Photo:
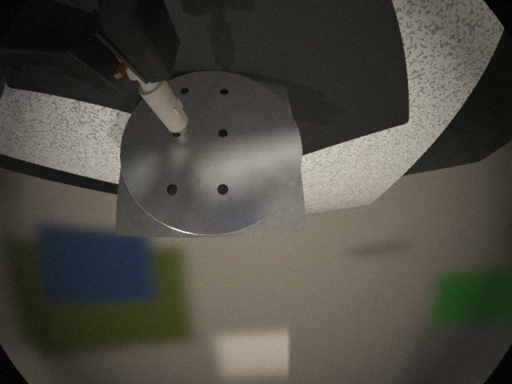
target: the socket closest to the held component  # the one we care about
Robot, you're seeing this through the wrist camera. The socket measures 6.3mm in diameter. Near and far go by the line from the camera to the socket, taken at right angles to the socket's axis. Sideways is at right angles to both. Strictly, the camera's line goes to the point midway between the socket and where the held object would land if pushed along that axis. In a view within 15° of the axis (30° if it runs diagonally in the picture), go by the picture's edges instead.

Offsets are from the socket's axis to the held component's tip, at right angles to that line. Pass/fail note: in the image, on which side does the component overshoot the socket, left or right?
Right

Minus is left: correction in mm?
-4 mm

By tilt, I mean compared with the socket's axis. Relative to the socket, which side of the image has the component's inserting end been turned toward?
Right

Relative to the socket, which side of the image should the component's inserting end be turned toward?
Left
